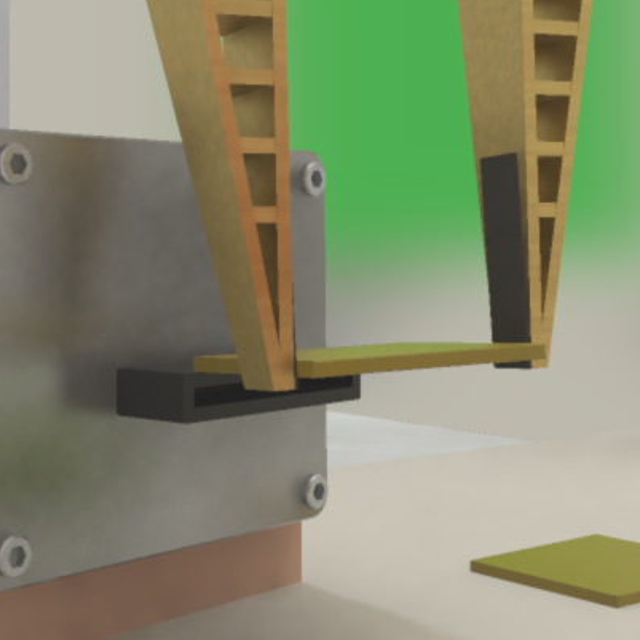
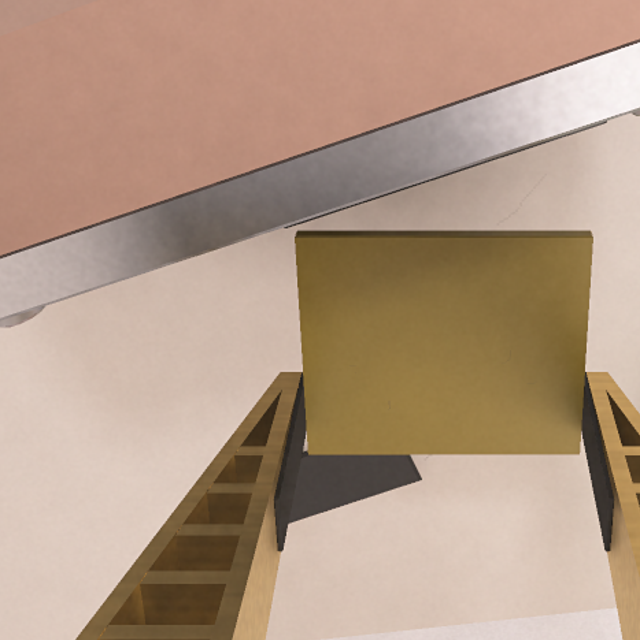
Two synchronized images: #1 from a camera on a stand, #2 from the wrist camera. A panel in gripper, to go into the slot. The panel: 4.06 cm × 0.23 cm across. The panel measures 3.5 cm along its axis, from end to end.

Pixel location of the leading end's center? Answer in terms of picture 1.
(302, 356)
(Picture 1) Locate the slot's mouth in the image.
(278, 387)
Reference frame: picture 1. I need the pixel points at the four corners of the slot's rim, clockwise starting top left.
(193, 387), (352, 369), (352, 386), (193, 407)
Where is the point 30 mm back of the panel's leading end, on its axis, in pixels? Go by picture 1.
(412, 359)
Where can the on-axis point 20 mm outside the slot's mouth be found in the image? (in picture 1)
(375, 396)
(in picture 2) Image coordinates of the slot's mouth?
(441, 166)
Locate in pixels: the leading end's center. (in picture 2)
(444, 233)
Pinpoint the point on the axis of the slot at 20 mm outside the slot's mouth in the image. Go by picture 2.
(486, 287)
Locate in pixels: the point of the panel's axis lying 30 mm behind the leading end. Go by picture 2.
(444, 421)
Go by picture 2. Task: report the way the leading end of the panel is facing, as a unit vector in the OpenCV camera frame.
[0.00, -0.89, -0.46]
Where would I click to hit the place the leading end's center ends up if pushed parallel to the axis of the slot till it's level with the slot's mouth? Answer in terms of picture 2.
(426, 187)
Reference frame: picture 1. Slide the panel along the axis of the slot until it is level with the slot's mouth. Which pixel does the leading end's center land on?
(269, 353)
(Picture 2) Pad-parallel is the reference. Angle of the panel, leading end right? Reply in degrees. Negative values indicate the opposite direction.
0
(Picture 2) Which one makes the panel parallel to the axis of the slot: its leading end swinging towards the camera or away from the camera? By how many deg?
towards, 1°
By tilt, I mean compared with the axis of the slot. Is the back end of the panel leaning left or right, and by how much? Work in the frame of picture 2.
Left, 19°
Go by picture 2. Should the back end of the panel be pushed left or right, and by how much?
Right, 19°
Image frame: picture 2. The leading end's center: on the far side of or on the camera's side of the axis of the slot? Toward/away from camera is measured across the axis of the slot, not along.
camera's side
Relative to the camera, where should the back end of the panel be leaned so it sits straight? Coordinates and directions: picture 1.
Away from the camera
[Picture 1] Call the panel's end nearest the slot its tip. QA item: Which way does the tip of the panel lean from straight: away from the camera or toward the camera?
The tip leans 19° away from the camera.
